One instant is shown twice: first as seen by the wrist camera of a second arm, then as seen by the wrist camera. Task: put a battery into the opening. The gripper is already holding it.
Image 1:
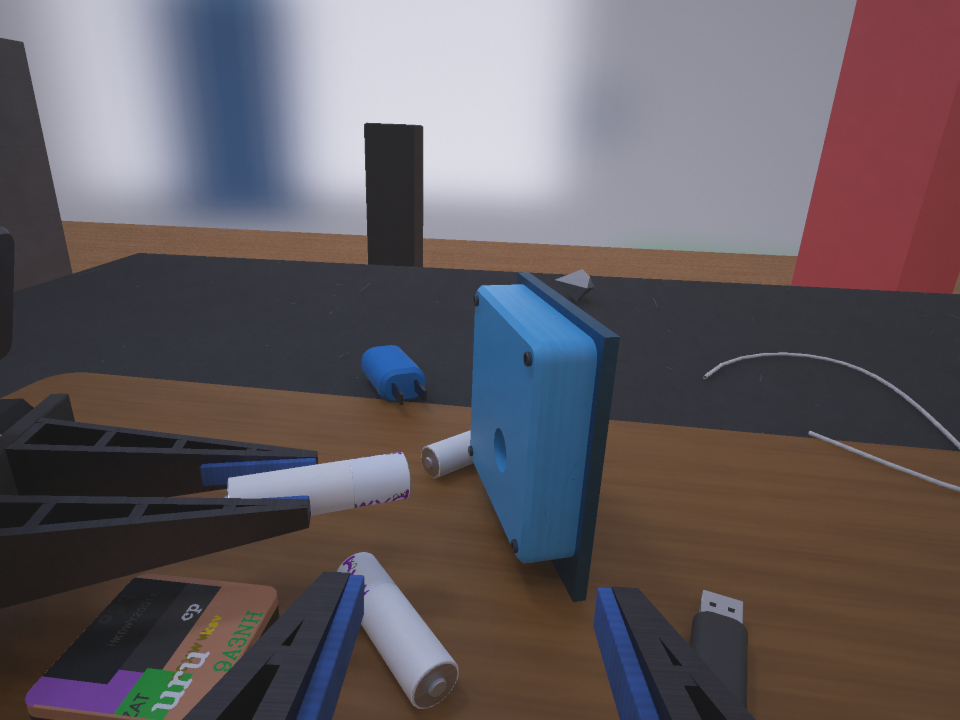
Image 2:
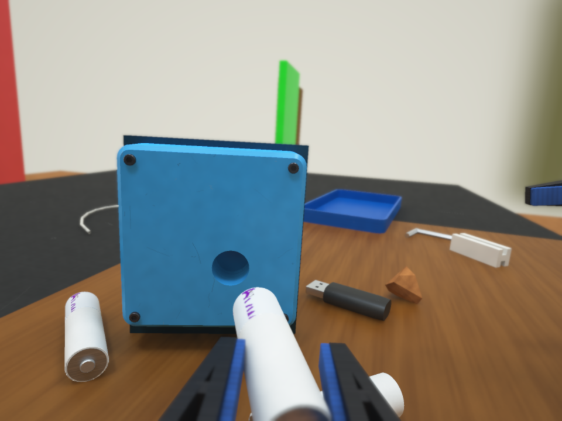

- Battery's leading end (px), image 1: (404, 474)
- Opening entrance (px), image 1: (500, 450)
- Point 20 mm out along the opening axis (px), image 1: (441, 455)
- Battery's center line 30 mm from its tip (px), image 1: (304, 491)
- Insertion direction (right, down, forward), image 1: [0.97, -0.05, 0.24]
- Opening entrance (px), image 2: (230, 268)
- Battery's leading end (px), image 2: (255, 308)
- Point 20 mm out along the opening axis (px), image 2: (227, 289)
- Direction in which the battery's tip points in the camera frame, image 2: [-0.22, -0.20, 0.95]
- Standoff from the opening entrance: 33.3 mm
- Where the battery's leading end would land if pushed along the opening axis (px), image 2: (254, 268)
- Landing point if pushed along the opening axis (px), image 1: (508, 464)

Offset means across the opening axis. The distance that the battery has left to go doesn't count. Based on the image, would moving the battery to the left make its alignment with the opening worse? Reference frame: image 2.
No

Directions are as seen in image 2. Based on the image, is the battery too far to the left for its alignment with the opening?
No

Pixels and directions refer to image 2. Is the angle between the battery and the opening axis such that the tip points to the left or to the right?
Left

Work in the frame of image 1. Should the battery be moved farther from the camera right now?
Yes

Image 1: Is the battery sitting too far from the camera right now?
No
